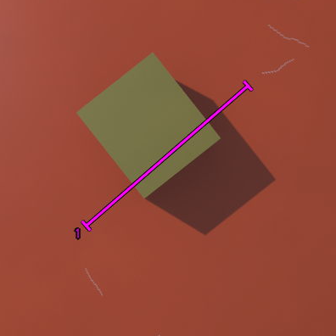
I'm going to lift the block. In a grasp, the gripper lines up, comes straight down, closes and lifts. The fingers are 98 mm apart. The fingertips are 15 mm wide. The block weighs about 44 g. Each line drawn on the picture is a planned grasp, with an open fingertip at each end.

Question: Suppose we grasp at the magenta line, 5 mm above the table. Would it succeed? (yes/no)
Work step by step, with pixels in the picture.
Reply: Open fingertips: [86, 225] and [247, 85]
Way in: clear.
The fingers overlap it by 21 mm from their tips.
Width at the pads: 41 mm
Once gripped, the pads press on it head-on.
Weight: about 44 g
Center of mass: [148, 129], 14 mm horizontally from the middle of where it's gripped
The pads can hold that.
Answer: yes
